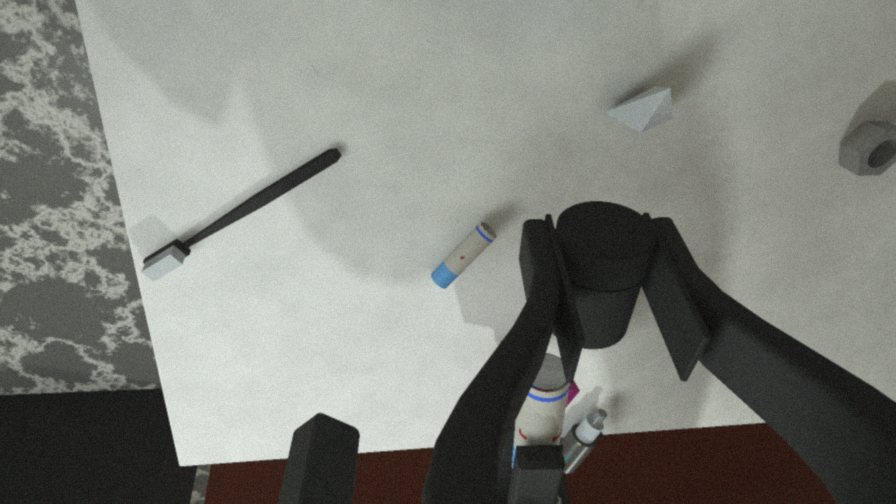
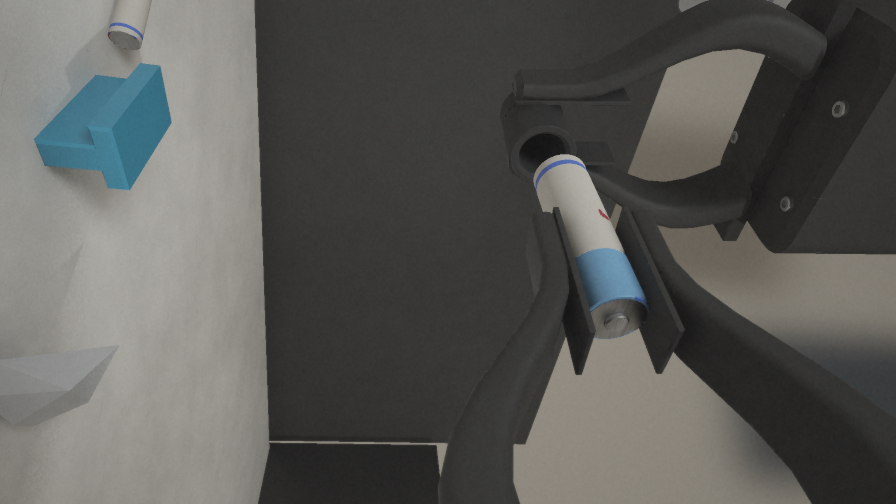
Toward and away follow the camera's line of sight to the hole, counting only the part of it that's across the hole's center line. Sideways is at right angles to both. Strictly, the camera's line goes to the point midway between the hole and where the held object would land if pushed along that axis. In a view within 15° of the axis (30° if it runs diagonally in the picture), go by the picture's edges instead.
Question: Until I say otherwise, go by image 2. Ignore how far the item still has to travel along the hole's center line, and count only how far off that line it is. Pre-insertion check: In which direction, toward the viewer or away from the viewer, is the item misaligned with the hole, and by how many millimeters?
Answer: Toward the viewer, 6.7 mm
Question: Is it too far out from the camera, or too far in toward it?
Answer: Too far in toward the camera, 6.7 mm.
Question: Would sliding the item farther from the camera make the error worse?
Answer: No
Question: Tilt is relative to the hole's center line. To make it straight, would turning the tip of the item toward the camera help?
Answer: No
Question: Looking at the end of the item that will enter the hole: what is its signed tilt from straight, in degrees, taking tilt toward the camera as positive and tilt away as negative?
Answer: 3°
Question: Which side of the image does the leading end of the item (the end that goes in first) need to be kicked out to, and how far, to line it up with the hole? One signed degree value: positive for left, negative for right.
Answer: -2°
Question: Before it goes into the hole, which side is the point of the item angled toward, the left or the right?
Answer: It's angled toward the left.
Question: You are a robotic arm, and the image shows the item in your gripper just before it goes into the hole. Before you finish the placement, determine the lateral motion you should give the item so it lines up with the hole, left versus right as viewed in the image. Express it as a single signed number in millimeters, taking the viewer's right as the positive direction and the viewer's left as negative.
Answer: -2.8 mm
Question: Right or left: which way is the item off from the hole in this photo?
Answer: It's off to the right.
